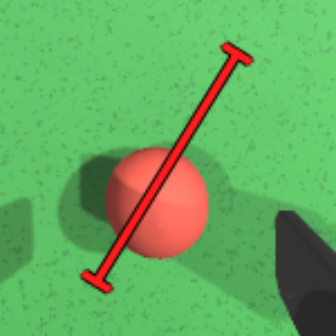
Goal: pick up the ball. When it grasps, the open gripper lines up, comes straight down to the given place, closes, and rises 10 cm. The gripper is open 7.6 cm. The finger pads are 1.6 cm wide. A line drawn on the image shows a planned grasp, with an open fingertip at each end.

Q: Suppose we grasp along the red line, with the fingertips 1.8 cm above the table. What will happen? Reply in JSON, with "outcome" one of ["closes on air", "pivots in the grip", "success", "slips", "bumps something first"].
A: {"outcome": "success"}
